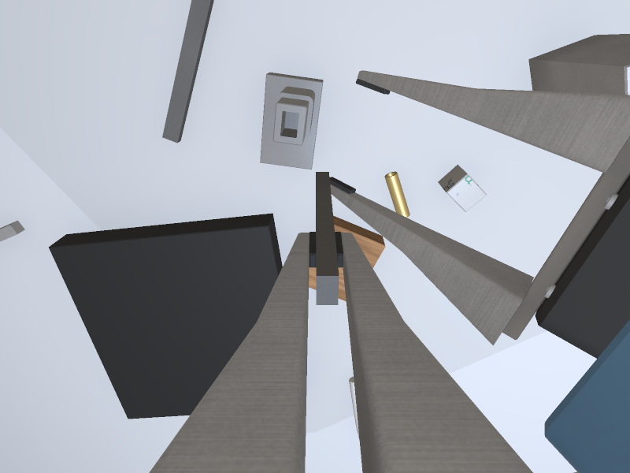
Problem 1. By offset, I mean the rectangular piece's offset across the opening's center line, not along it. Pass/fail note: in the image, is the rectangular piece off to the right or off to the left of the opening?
Off to the right
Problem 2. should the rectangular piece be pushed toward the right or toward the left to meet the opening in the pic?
toward the left
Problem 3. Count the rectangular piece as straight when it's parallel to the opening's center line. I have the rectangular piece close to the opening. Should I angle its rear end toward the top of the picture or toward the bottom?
Top
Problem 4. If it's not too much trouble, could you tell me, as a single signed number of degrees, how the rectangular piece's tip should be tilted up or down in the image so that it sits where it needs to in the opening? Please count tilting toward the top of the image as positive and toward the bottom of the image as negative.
-2°
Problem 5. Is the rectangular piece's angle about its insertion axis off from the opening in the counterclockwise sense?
Yes.
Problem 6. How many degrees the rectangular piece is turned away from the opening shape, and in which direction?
7° counterclockwise
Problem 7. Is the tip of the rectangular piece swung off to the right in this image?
No.
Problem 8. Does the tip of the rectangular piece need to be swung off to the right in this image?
Yes.
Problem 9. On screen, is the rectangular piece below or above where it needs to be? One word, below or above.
below
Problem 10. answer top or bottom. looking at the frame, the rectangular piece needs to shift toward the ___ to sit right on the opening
top
